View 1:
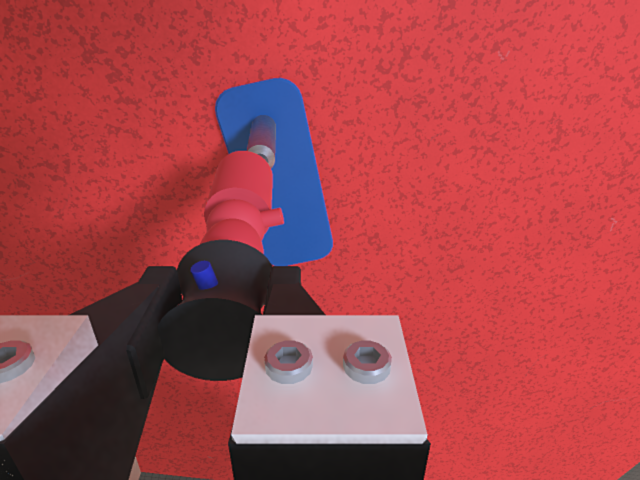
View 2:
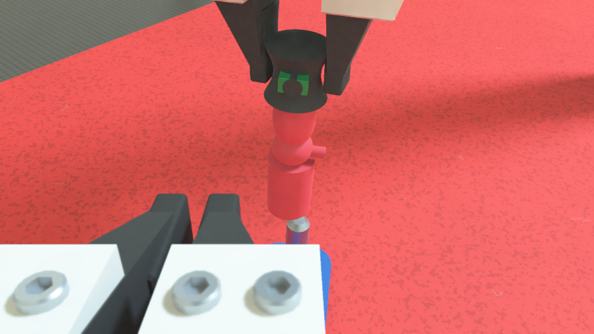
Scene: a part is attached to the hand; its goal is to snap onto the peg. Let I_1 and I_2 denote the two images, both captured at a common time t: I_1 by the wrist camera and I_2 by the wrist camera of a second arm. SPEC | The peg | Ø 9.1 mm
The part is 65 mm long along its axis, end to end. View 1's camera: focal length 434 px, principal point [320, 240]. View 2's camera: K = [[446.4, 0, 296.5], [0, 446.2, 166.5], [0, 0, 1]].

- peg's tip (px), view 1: [260, 161]
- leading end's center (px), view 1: [244, 176]
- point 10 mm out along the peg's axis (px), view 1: [258, 175]
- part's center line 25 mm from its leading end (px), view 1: [237, 220]
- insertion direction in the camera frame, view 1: [-0.07, -0.55, 0.83]
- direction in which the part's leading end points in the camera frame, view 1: [-0.07, -0.55, 0.83]
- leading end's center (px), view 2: [288, 204]
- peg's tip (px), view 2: [298, 219]
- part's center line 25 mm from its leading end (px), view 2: [291, 154]
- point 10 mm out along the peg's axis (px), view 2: [300, 202]
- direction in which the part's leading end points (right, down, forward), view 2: [-0.06, 0.74, 0.67]
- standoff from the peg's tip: 8 mm
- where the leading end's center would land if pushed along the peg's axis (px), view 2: [287, 218]
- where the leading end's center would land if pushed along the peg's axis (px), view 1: [246, 165]

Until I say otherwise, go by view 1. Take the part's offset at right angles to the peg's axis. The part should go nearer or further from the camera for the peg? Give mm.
Nearer, 2 mm.

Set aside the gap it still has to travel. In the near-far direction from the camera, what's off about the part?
It's too far from the camera.

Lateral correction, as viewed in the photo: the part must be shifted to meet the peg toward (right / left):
Right

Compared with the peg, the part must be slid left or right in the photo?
Right
